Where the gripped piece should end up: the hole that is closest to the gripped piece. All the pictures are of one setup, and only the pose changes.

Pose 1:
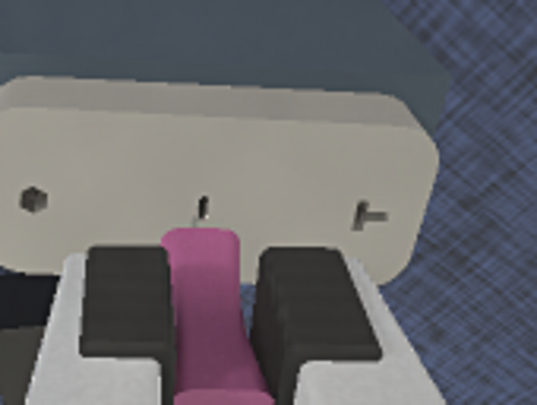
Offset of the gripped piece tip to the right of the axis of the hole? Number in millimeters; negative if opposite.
-1.6
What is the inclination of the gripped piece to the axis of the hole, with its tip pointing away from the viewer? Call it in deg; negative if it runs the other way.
0
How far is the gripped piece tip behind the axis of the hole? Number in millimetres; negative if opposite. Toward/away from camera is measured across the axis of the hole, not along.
-4.6
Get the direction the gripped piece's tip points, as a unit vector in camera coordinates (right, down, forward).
[0.02, -0.53, 0.85]
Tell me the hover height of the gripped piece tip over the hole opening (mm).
11.5

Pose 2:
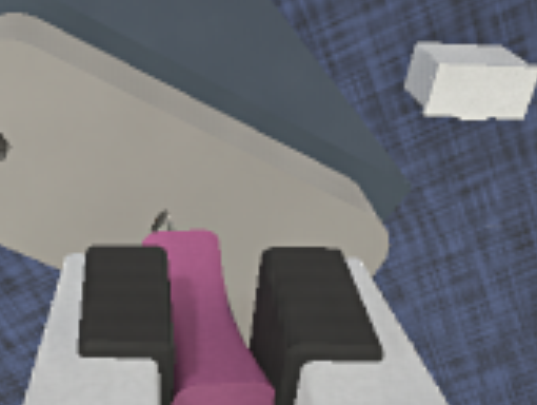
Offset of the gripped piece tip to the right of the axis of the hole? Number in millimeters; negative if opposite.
1.2
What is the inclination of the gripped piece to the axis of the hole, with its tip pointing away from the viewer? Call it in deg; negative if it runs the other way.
1
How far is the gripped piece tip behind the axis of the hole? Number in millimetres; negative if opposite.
-1.6
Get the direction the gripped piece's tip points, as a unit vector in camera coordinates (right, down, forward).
[-0.08, -0.50, 0.86]
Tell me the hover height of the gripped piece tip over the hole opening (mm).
5.1

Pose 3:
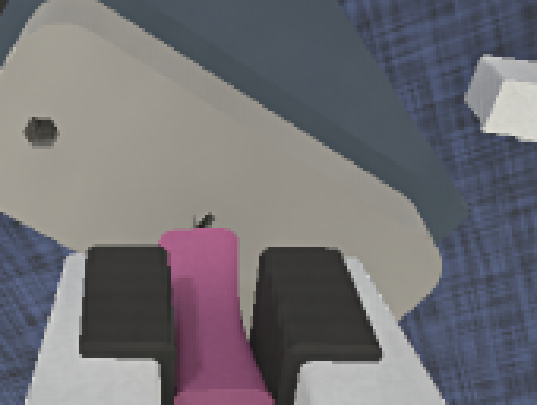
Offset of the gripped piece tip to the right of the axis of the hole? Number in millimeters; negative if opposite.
-1.4
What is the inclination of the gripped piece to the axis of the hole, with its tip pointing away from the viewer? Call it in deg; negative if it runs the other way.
0
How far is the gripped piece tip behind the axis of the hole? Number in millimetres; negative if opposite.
-1.1
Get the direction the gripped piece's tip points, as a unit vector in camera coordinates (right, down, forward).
[0.01, -0.53, 0.85]
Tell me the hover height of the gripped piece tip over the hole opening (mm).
1.7

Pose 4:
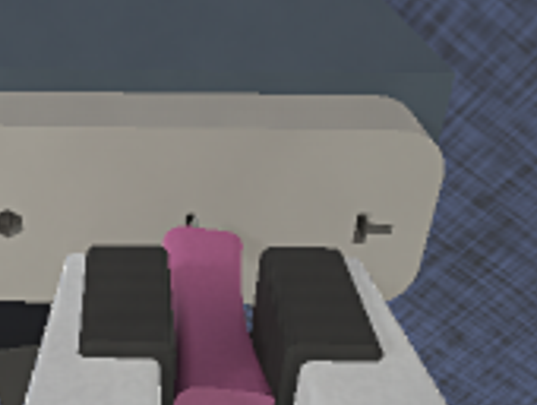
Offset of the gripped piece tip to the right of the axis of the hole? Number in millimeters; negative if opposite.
0.4
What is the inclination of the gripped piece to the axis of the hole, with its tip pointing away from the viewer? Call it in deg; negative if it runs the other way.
0
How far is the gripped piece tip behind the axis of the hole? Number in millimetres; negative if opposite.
-2.0
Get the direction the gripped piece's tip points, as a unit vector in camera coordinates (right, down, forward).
[0.01, -0.53, 0.85]
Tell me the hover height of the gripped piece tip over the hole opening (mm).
3.3

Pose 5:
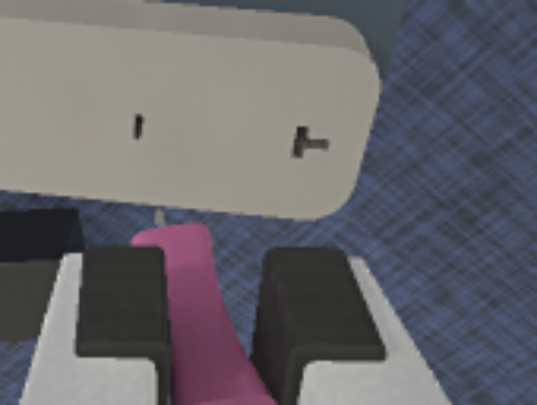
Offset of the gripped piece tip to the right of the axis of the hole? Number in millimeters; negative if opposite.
4.5
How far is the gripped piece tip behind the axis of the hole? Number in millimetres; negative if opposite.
4.3
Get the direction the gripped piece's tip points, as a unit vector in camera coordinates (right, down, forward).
[-0.13, -0.57, 0.81]
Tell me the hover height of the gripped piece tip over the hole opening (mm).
16.5

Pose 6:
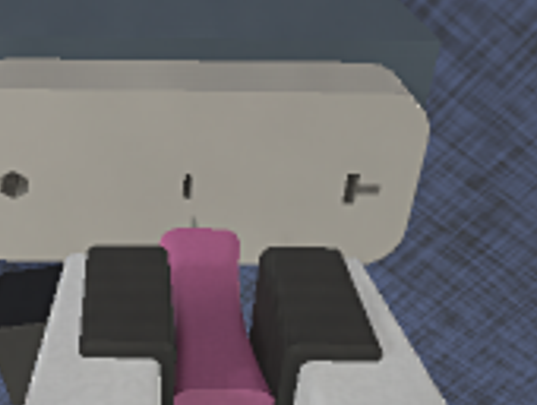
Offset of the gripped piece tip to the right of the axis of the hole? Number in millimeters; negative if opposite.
0.0
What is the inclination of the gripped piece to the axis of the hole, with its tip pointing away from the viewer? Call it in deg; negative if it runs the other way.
0
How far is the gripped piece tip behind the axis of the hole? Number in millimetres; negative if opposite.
0.0
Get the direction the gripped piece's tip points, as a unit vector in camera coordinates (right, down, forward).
[0.01, -0.53, 0.85]
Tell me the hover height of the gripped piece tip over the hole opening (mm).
10.4
